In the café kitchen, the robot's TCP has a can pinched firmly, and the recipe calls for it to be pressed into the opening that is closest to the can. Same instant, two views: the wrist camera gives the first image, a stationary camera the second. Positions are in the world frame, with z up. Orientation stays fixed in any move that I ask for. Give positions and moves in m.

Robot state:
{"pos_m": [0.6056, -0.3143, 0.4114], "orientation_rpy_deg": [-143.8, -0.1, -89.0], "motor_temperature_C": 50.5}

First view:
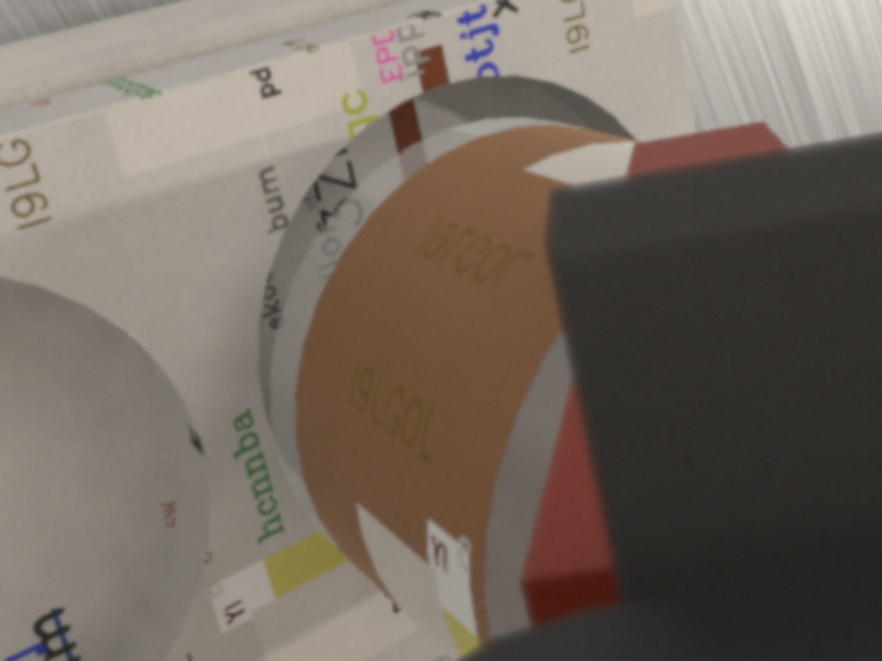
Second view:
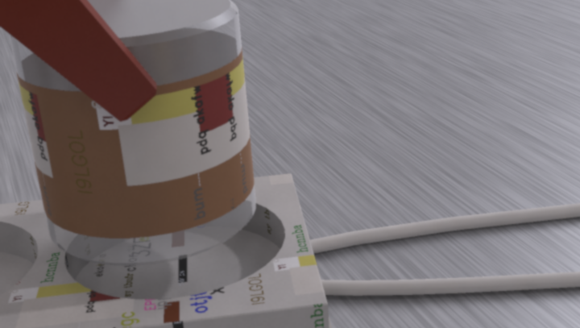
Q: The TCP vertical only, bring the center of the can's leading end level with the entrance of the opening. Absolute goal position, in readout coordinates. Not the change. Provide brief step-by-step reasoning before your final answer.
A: Now at [0.6056, -0.3143, 0.4114]
Move by [0.0000, 0.0000, -0.0090]
x: 0.6056 + 0.0000 = 0.6056
y: -0.3143 + 0.0000 = -0.3143
z: 0.4114 - 0.0090 = 0.4024
Answer: [0.6056, -0.3143, 0.4024]
